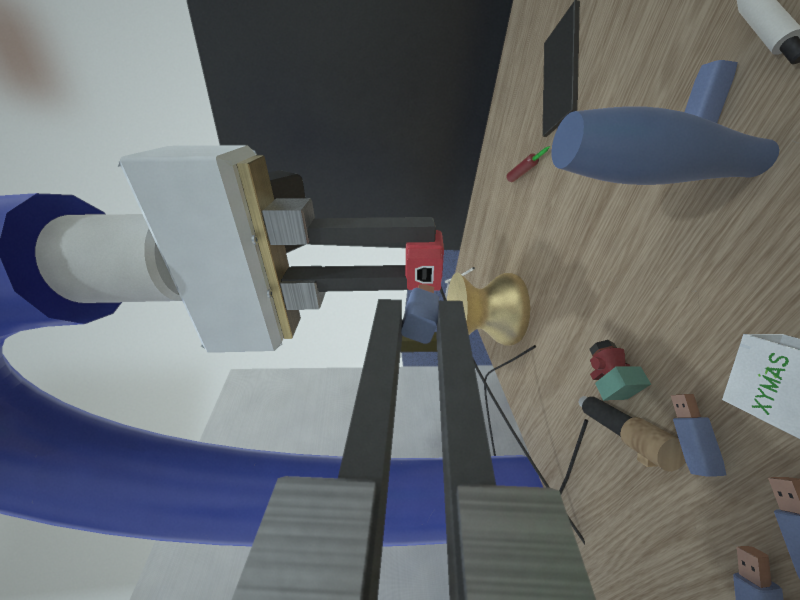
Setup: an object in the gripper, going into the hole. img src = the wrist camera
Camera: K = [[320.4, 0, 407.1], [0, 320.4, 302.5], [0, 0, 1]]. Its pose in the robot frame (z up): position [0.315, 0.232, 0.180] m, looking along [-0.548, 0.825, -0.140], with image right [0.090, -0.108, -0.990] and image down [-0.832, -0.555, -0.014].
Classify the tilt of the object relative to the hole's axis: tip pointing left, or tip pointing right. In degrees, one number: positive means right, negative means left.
3
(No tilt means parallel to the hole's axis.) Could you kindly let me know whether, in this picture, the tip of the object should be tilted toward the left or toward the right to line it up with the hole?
The tip should be tilted toward the left.
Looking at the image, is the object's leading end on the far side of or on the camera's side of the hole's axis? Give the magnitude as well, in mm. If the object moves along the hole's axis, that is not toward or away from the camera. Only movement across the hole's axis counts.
Camera's side, 1.6 mm
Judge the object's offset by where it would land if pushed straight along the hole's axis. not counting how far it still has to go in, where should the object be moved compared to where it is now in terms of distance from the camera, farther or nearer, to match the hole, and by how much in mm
farther, 1.6 mm
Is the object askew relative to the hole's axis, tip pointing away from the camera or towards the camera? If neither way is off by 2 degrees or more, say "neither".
Away
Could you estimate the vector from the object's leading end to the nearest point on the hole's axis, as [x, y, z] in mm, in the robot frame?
[-1.6, 0.0, -0.1]
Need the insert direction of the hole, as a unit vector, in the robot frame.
[0.00, 0.99, -0.15]
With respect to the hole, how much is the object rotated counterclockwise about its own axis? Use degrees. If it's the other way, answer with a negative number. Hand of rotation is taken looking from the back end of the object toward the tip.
-18
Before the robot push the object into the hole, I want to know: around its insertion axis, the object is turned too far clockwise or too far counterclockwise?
Too far clockwise
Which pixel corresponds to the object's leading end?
x=424, y=291
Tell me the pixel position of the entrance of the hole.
x=424, y=274
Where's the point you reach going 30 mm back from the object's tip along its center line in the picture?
x=420, y=318
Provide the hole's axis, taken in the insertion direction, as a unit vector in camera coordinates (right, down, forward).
[0.04, -0.55, 0.84]
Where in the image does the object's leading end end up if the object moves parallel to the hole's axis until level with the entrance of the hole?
x=424, y=272
